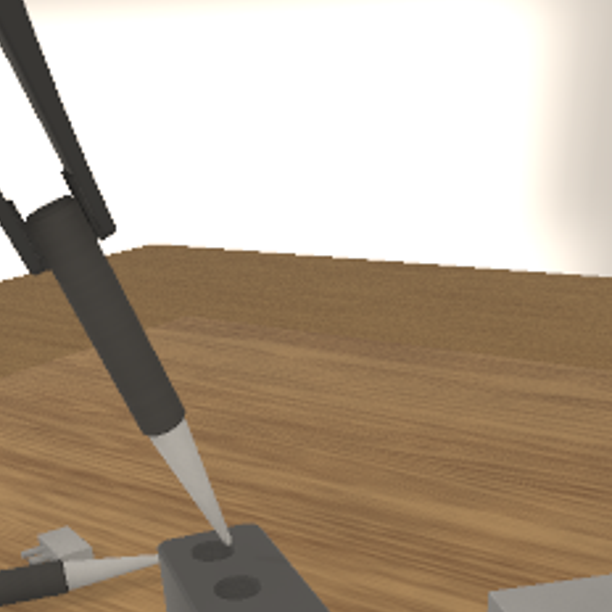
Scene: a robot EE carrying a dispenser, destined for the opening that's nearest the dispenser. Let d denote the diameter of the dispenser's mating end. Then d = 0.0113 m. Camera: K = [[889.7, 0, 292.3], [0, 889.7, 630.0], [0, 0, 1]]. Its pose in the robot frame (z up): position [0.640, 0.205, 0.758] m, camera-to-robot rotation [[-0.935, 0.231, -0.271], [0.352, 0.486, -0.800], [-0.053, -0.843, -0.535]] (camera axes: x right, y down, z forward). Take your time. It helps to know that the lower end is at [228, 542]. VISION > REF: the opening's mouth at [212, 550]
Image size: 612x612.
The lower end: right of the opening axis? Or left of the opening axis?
Right
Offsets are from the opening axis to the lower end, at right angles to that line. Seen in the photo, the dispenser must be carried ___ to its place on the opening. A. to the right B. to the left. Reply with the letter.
B
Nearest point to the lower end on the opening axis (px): [211, 536]
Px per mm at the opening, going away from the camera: 1.5
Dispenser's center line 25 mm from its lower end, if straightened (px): [220, 464]
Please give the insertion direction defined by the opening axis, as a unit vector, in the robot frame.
[0.00, 0.00, -1.00]
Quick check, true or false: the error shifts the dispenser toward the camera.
True
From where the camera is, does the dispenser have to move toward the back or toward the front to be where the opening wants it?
back
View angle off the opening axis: 63°
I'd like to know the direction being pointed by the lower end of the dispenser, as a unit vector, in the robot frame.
[-0.34, 0.01, -0.94]
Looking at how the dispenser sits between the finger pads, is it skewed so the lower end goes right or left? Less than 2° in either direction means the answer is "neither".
neither
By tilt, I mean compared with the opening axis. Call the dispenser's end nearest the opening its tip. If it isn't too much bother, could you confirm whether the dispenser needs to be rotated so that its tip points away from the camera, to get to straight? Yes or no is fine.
No
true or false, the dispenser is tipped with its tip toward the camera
false
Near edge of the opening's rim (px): [213, 561]
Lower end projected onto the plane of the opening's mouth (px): [230, 556]
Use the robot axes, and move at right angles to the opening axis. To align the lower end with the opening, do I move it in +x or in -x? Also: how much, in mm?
4 mm +x
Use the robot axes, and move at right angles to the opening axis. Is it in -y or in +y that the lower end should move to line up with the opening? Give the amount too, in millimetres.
6 mm -y
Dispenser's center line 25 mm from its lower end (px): [192, 474]
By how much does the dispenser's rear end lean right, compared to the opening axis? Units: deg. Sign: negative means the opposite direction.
-20
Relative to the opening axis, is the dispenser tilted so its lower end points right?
Yes
